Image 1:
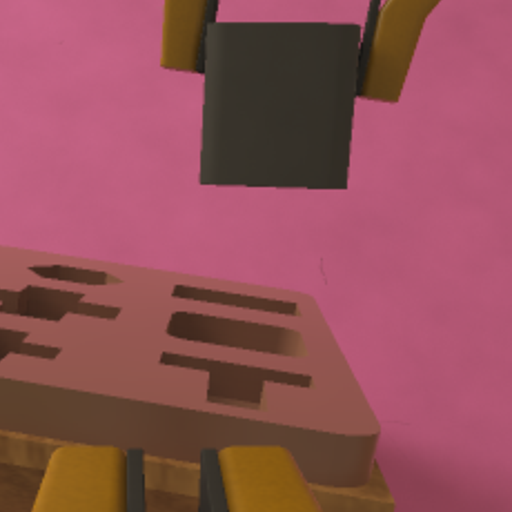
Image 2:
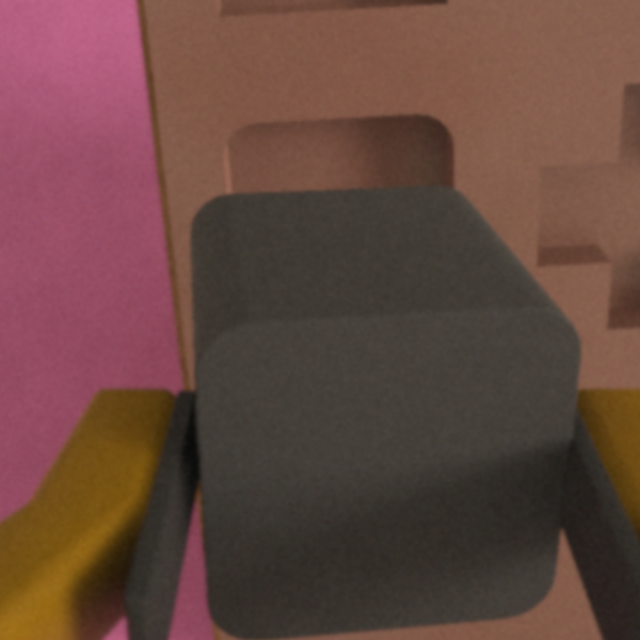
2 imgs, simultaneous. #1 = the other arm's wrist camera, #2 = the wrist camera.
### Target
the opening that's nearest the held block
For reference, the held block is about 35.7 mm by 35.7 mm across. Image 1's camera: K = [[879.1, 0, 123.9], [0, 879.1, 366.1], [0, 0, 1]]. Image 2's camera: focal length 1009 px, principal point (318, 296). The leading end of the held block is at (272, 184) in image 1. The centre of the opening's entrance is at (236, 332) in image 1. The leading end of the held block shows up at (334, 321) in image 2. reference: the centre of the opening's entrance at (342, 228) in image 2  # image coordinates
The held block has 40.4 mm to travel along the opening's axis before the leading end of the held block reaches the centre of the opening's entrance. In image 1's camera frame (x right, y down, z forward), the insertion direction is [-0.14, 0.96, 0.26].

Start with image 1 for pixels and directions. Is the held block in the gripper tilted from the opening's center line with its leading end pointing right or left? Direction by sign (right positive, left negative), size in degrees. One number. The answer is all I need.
6
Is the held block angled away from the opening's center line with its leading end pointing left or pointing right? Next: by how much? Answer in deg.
Right, 6°
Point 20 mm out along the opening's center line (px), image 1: (249, 260)
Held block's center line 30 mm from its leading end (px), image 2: (375, 446)
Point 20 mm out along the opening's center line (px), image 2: (347, 274)
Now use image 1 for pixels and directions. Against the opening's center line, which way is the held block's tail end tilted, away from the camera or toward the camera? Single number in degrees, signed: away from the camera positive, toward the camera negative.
0
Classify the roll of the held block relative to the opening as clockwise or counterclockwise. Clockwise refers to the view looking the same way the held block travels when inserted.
Clockwise
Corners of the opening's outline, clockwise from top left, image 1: (173, 309), (299, 329), (310, 359), (163, 336)
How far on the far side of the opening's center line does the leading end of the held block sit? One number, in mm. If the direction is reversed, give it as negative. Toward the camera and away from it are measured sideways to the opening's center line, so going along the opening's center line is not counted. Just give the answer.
-2
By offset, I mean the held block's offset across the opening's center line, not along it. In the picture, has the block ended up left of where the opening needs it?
No
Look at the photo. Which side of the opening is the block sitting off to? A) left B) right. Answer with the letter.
B
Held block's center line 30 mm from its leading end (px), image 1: (281, 62)
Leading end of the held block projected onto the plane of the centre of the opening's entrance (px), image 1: (245, 335)
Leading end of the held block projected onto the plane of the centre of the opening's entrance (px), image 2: (326, 217)
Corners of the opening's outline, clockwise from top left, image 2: (220, 125), (454, 111), (453, 323), (240, 335)
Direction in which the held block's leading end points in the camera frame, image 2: [-0.13, -0.40, 0.91]
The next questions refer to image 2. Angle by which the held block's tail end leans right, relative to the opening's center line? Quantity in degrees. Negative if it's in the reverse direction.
6
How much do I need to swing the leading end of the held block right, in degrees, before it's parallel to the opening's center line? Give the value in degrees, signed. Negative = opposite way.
6
